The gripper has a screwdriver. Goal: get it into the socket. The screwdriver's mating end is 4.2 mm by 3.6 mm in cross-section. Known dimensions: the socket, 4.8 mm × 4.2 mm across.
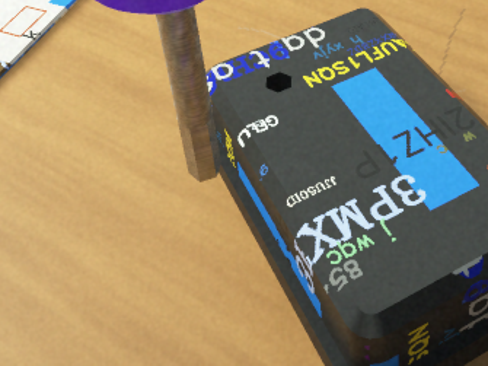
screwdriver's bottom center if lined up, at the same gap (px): [270, 3]
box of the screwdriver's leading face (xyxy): [189, 155, 221, 183]
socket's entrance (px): [278, 82]

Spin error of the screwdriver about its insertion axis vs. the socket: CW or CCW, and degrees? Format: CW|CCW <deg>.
CW 9
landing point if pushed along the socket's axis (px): [219, 256]
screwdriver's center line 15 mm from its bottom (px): [189, 84]

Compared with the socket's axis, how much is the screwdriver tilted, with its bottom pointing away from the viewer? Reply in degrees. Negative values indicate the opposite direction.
5

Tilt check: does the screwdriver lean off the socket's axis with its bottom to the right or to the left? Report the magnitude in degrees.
right, 1°
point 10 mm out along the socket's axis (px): [274, 34]
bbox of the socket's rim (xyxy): [265, 72, 291, 92]

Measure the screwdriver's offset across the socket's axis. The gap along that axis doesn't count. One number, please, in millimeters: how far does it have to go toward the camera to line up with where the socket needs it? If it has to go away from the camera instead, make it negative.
-30.5 mm

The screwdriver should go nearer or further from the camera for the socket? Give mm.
Further, 30.5 mm.
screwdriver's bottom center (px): [205, 169]
